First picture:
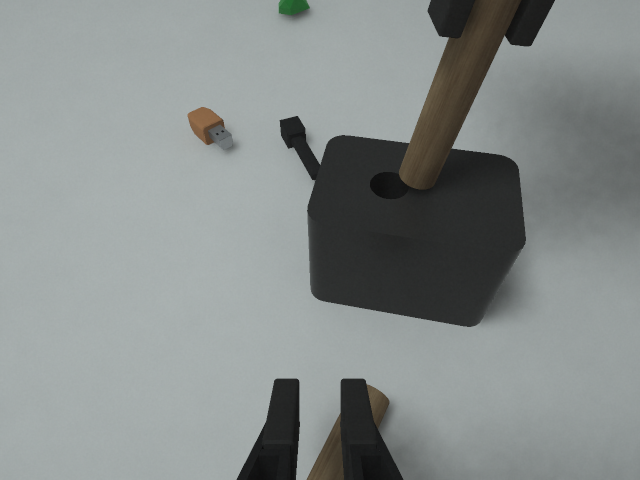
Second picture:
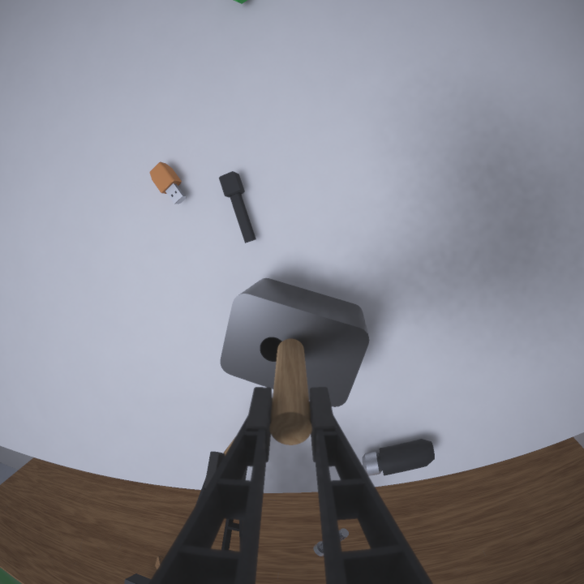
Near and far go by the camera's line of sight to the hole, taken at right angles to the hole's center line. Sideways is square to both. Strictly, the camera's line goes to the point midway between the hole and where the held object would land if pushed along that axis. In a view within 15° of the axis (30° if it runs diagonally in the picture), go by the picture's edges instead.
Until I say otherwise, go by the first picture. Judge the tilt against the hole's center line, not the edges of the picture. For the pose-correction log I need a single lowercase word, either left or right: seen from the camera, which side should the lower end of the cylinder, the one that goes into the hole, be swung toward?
right
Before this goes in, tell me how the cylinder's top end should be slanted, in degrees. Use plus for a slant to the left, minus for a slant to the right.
+8.1°
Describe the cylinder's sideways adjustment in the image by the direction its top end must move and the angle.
Left, 8.1°
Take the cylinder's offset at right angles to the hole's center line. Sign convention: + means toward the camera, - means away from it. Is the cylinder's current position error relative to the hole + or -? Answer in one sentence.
The error is -.
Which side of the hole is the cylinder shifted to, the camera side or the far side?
The far side, 3.9 mm.
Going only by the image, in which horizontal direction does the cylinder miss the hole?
Rightward
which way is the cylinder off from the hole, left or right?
right
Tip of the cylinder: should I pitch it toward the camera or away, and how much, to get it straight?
Away, 2.5°
